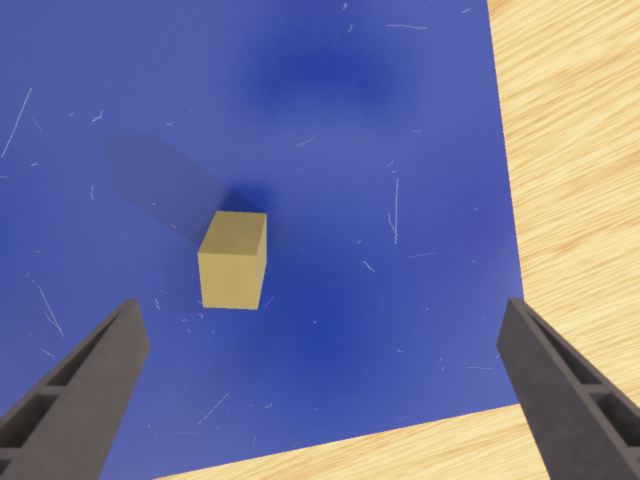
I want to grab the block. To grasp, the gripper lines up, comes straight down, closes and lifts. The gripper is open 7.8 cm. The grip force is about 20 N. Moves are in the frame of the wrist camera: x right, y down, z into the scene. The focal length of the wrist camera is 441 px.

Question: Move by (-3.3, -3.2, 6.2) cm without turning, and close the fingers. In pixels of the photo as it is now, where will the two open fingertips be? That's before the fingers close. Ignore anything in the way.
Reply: (121, 200) and (339, 199)

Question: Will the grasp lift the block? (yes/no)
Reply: no

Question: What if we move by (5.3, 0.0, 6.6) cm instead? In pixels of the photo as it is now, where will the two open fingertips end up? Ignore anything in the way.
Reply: (358, 289) and (570, 288)
